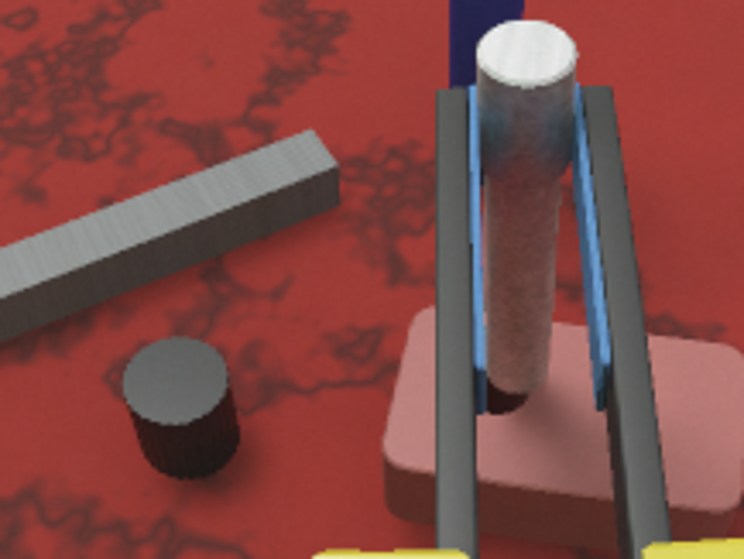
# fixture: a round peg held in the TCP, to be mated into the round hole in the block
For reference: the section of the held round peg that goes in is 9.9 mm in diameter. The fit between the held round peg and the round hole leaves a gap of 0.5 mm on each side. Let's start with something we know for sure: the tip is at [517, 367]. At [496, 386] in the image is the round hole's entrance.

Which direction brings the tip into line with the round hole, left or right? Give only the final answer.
Left
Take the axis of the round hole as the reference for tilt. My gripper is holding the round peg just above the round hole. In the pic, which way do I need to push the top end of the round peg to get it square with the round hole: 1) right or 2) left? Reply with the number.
1
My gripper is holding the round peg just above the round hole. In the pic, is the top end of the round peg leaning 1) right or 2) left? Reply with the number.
2
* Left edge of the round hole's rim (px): [463, 383]
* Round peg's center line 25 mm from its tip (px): [520, 267]
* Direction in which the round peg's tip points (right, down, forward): [0.02, 0.74, 0.67]
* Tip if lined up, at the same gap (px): [498, 364]
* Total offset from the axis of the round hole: 3.0 mm
